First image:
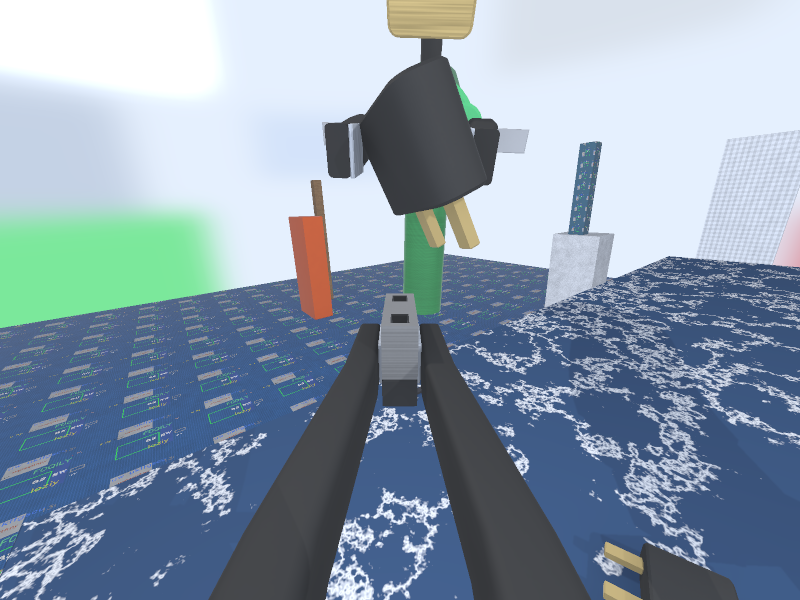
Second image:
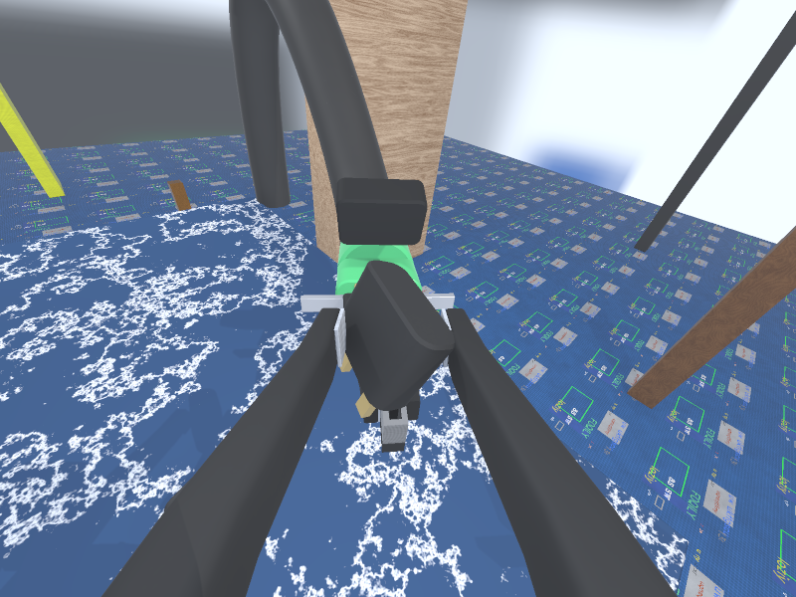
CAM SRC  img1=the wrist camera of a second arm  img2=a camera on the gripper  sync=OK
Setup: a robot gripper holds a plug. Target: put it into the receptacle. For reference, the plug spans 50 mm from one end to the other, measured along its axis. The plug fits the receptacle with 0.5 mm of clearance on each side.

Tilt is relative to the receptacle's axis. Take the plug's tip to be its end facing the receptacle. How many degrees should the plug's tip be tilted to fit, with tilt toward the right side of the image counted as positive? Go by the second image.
25°
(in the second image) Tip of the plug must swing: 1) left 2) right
2
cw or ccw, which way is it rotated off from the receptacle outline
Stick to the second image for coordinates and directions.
ccw
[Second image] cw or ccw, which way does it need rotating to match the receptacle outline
cw
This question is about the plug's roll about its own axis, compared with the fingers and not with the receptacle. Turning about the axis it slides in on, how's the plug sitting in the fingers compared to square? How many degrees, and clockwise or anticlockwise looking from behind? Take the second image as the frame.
30 degrees anticlockwise
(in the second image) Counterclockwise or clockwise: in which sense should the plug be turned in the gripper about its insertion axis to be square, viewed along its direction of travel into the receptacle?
Clockwise
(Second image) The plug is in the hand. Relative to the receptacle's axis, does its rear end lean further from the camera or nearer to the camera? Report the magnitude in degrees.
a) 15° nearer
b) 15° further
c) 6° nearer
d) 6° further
d
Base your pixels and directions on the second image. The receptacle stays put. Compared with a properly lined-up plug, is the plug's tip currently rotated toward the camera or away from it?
The tip is rotated 6° toward the camera.
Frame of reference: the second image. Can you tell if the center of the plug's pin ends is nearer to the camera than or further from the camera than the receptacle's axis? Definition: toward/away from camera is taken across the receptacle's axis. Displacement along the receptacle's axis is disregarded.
nearer
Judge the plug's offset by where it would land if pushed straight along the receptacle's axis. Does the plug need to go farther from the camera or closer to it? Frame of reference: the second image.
Farther from the camera, by 11.6 mm.
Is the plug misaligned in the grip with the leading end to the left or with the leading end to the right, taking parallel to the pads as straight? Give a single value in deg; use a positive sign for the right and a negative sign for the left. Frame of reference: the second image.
-27
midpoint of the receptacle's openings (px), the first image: [399, 307]
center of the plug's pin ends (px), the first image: [452, 246]
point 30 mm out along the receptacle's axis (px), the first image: [399, 218]
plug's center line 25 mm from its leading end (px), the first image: [425, 178]
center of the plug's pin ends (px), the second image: [351, 387]
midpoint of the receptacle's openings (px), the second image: [392, 390]
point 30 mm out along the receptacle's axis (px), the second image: [396, 351]
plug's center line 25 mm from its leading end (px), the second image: [378, 347]
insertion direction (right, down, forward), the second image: [-0.07, 0.75, 0.66]
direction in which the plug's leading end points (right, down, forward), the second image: [-0.47, 0.73, 0.49]
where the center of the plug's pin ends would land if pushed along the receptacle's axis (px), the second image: [353, 412]
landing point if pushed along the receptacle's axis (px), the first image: [450, 298]
